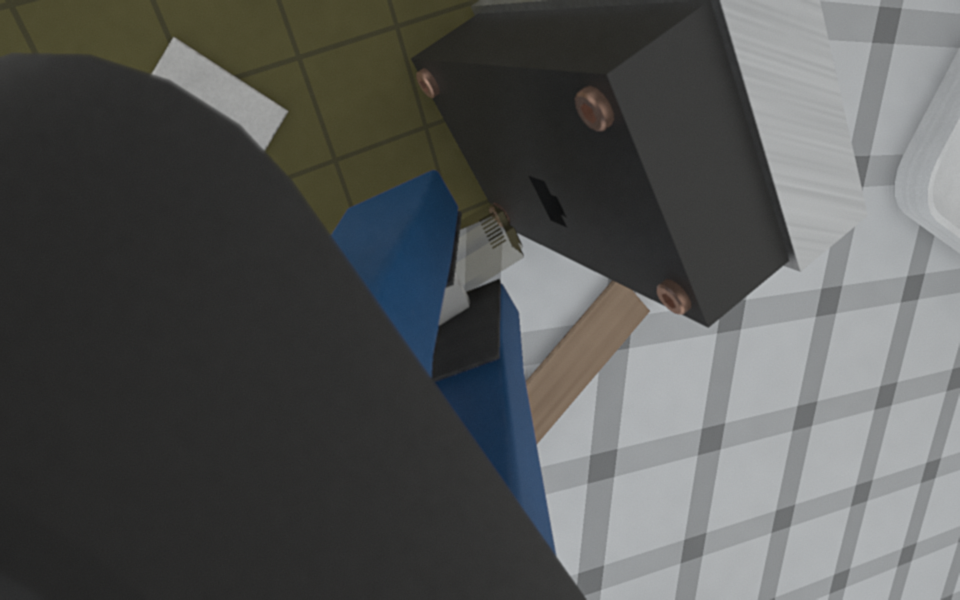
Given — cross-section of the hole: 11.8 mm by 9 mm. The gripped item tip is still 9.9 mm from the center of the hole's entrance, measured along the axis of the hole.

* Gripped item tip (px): (508, 229)
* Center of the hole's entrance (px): (547, 201)
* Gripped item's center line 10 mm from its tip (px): (467, 254)
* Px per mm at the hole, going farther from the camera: 1.6
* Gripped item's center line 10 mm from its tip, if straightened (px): (470, 257)
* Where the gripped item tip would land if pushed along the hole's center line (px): (544, 202)

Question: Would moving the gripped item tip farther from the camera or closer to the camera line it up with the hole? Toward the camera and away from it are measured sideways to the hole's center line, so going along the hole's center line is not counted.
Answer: Closer

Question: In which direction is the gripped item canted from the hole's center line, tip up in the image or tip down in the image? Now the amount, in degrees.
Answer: Down, 5°

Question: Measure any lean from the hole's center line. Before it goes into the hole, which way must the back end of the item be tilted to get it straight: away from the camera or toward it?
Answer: The back end must be tilted 2° toward the camera.

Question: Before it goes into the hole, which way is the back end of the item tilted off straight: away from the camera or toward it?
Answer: The back end is tilted 2° away from the camera.
